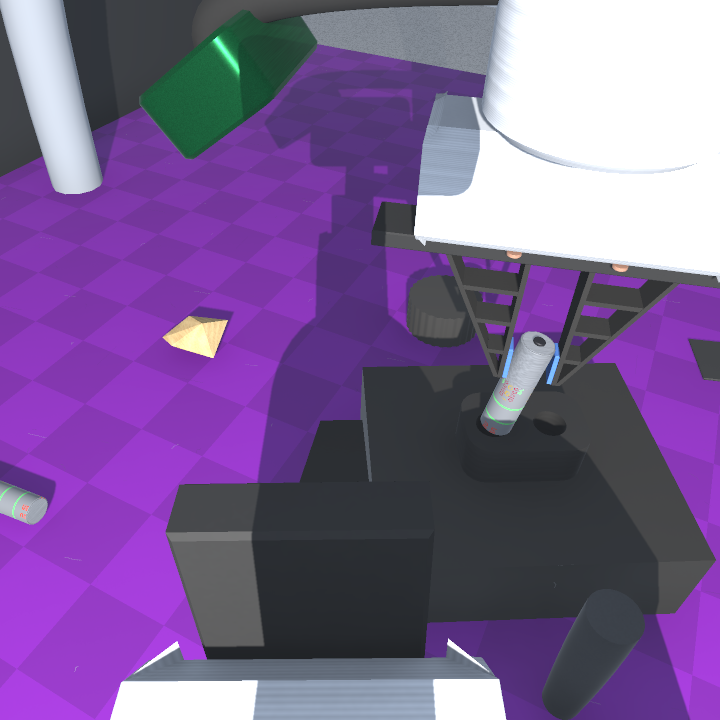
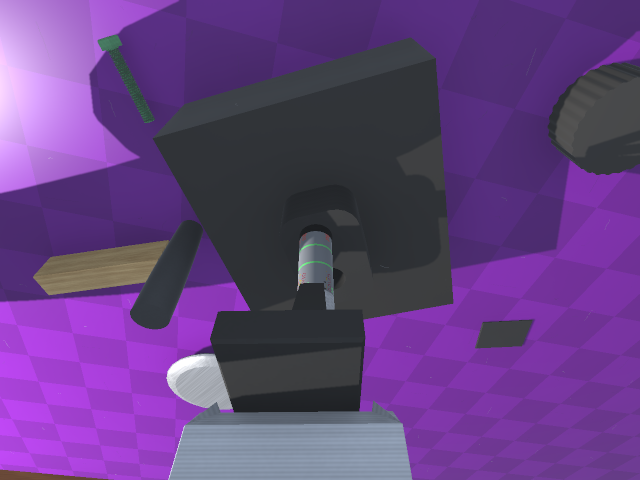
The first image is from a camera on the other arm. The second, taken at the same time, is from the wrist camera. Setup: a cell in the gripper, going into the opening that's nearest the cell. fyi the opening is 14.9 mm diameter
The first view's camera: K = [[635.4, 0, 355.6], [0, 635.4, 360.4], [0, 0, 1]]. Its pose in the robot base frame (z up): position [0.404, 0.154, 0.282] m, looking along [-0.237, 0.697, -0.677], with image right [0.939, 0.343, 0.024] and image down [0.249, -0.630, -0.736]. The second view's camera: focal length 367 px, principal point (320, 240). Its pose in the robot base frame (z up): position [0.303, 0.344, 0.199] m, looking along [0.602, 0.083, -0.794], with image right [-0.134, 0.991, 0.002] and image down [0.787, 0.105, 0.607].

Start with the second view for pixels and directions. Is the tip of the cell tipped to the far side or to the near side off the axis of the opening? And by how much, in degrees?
10 deg to the near side
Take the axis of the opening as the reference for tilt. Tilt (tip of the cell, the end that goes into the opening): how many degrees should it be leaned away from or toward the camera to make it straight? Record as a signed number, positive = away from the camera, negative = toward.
10°
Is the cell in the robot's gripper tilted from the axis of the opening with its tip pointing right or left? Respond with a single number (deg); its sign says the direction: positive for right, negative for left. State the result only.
-1
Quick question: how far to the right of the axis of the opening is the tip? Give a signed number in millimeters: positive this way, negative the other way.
-0.1
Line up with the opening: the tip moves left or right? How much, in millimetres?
0.1 mm right
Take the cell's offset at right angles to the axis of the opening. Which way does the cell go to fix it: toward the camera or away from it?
Toward the camera, 1.2 mm.
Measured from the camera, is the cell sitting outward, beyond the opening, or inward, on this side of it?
Outward
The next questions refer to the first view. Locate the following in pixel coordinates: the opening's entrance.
(492, 424)
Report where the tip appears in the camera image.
(495, 423)
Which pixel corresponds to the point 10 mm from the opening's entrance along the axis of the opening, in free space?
(496, 409)
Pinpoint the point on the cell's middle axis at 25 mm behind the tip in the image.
(515, 385)
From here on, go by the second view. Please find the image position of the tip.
(315, 241)
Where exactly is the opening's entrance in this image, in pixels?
(315, 237)
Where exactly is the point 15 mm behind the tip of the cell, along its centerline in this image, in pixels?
(315, 268)
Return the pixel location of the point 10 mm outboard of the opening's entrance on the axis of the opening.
(315, 252)
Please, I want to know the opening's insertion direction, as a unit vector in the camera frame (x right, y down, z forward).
[0.00, -0.61, 0.79]
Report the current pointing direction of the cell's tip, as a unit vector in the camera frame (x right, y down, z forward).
[-0.01, -0.73, 0.68]
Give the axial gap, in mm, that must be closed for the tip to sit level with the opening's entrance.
1.2 mm
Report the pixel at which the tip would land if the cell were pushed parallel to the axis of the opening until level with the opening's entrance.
(315, 240)
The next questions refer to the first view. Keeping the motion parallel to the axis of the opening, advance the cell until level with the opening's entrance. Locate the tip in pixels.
(495, 425)
